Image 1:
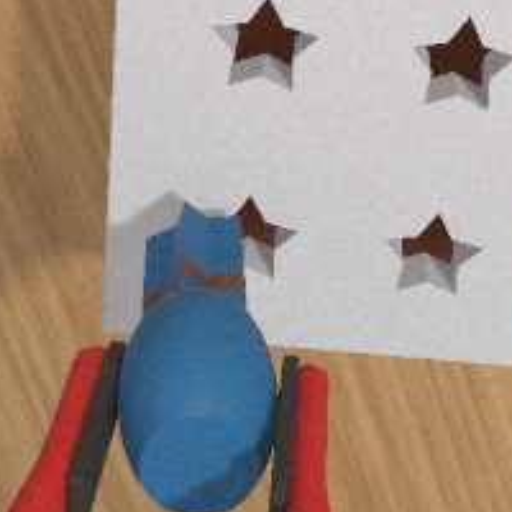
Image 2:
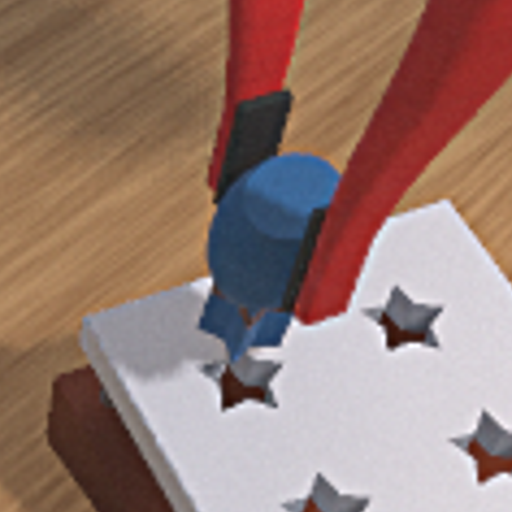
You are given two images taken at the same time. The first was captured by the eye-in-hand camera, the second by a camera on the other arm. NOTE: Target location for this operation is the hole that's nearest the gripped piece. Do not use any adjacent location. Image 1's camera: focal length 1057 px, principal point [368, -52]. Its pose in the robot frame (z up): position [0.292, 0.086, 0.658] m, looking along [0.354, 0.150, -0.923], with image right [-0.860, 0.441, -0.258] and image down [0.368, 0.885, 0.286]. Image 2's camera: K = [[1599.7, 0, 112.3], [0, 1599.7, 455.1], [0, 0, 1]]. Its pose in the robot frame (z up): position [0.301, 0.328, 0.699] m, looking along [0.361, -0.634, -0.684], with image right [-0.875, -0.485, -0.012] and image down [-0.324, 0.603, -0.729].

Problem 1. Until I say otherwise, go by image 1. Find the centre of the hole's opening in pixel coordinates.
[246, 241]
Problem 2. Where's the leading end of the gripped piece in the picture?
[197, 237]
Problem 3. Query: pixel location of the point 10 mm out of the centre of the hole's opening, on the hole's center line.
[239, 281]
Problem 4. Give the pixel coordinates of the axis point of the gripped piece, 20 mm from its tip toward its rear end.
[198, 335]
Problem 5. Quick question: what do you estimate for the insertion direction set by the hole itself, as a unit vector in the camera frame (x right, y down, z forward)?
[-0.01, -0.33, 0.95]
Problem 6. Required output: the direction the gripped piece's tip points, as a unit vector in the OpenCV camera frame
[-0.16, -0.40, 0.90]
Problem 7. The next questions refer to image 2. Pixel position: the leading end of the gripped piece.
[239, 327]
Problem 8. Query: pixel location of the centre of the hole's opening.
[243, 377]
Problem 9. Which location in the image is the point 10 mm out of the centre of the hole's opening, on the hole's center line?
[254, 341]
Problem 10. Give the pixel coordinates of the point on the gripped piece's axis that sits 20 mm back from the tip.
[264, 267]
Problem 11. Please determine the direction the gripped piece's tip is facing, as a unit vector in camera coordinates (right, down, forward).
[-0.12, 0.39, 0.91]
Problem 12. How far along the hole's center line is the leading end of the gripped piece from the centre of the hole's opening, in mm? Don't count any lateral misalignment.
3.8 mm
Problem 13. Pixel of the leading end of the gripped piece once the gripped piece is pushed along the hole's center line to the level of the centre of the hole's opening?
[235, 340]
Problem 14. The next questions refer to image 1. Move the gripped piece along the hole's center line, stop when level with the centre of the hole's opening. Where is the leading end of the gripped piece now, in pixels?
[200, 222]
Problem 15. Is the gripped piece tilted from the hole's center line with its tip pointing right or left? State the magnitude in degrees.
9° left
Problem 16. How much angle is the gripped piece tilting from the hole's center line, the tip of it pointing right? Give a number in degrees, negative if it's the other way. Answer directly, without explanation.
-9
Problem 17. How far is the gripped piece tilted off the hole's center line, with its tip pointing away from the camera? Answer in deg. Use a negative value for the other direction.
-3
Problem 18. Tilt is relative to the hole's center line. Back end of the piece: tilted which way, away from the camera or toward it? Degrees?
Away from the camera, 3°
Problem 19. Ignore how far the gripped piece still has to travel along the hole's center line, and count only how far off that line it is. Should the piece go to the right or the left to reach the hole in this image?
The right
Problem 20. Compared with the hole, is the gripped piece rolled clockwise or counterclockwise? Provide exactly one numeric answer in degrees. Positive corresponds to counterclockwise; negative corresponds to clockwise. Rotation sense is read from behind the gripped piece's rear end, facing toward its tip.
+17
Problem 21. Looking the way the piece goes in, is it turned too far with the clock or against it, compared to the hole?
Against it
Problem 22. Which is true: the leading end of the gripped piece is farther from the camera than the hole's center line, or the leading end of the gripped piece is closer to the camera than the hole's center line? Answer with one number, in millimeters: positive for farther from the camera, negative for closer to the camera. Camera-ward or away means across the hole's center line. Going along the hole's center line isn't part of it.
-1.8
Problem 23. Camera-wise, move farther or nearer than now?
Farther
